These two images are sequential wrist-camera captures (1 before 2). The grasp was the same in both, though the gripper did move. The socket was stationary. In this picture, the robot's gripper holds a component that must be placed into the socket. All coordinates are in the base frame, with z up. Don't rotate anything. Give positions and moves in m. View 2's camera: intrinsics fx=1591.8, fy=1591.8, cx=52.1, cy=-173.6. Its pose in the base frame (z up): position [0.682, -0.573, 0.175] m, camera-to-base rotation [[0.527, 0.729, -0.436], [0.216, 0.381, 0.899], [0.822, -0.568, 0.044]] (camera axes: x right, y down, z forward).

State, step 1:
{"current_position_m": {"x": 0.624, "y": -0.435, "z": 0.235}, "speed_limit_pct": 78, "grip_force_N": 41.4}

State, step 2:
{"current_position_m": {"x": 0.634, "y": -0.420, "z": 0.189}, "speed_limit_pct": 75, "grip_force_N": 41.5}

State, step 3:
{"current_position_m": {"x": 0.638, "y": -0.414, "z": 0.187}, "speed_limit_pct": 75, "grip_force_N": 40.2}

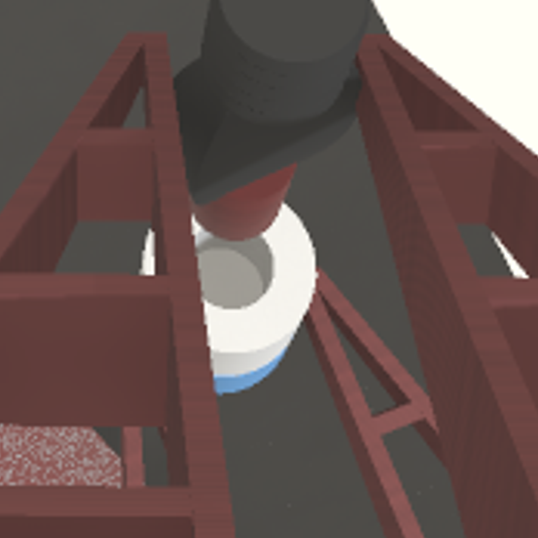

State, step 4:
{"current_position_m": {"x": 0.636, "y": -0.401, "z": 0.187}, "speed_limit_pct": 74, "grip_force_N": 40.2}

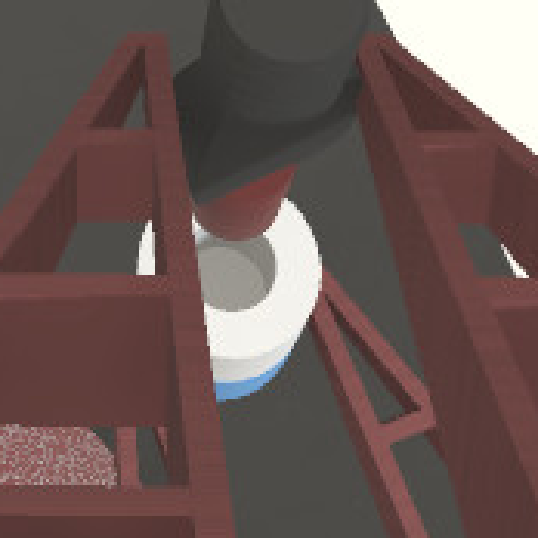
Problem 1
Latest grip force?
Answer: 40.2 N
